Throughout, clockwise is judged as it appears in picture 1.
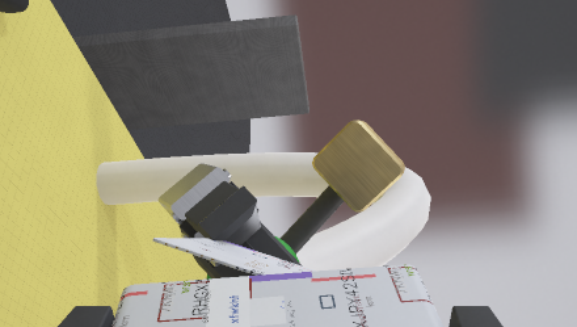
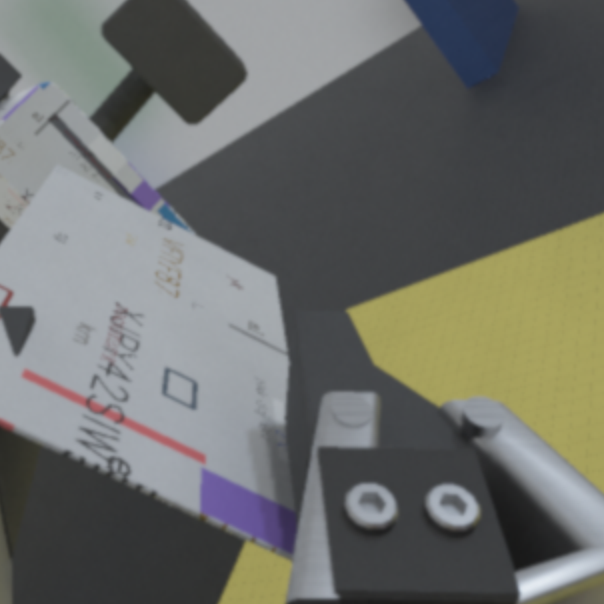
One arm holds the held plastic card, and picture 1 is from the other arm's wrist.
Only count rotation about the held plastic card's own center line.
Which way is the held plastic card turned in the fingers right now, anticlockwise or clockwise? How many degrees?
28° anticlockwise
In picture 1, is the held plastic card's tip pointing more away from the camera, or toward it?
toward
